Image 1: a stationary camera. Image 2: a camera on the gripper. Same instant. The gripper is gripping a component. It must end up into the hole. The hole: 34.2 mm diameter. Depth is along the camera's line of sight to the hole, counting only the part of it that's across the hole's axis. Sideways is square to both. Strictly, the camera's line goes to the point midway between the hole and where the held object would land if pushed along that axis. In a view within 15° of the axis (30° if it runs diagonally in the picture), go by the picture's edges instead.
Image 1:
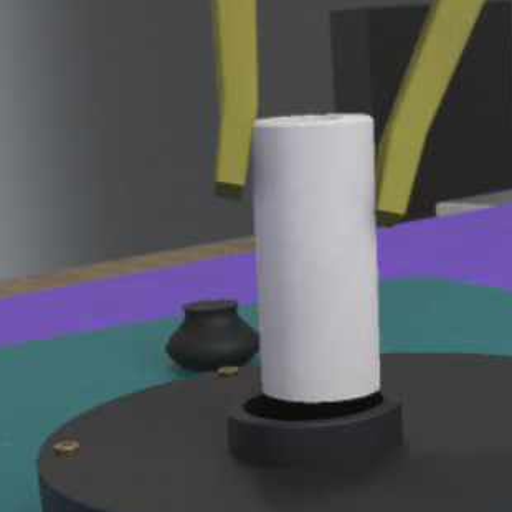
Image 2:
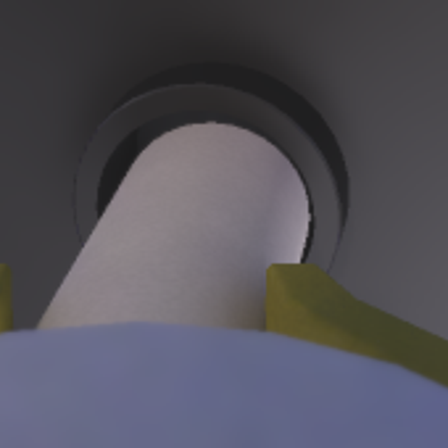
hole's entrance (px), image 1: (313, 402)
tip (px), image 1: (321, 387)
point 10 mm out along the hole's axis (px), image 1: (310, 361)
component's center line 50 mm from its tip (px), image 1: (313, 180)
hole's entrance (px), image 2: (203, 216)
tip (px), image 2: (214, 212)
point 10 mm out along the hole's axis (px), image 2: (189, 243)
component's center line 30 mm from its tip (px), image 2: (175, 305)
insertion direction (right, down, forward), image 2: [0.25, -0.47, 0.85]
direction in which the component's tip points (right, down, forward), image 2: [0.22, -0.47, 0.85]
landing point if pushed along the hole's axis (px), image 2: (218, 204)
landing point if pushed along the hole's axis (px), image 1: (322, 399)
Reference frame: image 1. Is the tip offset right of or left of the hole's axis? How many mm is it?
right, 2.2 mm
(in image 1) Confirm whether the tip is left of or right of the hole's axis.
right
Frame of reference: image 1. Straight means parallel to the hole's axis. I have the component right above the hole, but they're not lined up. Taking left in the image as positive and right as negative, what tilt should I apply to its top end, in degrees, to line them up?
1.6°
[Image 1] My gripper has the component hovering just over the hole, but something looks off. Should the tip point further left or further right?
Further right.
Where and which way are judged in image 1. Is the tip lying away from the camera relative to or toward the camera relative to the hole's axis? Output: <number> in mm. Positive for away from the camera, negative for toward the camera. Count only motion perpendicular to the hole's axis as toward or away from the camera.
2.3
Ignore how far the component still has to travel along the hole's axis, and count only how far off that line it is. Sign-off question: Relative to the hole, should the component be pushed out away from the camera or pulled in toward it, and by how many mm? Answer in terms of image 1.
In toward the camera, 2.3 mm
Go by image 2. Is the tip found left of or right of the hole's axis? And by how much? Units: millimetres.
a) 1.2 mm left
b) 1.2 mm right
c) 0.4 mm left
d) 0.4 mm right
b
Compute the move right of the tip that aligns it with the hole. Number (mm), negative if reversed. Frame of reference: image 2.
-1.2
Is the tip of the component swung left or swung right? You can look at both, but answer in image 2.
It's swung left.
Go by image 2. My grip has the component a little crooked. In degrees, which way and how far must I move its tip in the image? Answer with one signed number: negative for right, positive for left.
-1.5°
